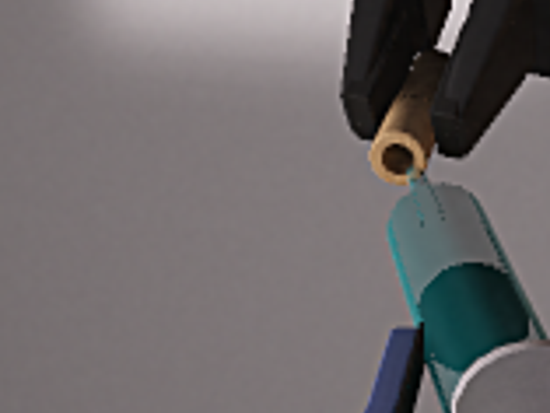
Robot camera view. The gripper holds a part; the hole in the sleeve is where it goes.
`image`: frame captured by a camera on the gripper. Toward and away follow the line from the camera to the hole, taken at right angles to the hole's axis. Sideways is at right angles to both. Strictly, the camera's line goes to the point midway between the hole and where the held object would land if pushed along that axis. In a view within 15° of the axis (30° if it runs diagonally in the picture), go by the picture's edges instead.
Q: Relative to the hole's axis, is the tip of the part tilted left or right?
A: Left

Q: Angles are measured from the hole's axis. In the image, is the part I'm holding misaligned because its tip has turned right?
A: No

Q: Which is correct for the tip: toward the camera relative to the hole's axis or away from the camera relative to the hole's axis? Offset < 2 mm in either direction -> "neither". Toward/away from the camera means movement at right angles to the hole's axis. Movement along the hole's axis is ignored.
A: Toward
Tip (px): (415, 173)
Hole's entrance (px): (398, 159)
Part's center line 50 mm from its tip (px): (475, 323)
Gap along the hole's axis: 25 mm
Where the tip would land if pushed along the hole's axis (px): (437, 119)
